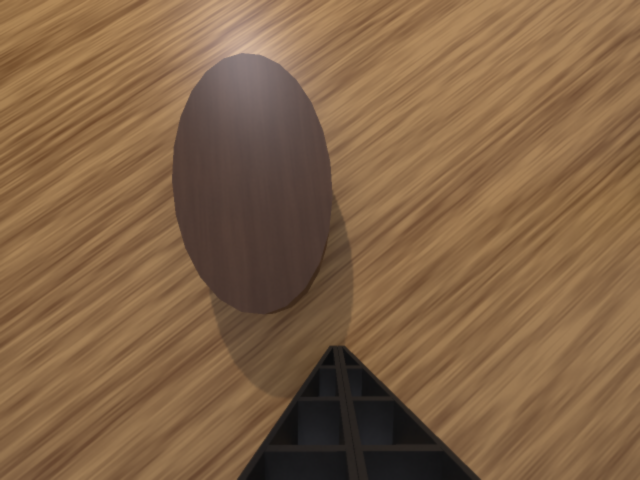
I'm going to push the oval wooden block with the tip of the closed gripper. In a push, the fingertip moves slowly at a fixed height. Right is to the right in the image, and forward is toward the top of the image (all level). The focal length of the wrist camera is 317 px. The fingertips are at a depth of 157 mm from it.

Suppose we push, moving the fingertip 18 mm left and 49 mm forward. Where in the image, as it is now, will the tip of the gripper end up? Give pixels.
(302, 262)

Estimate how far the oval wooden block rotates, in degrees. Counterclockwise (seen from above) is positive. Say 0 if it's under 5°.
0
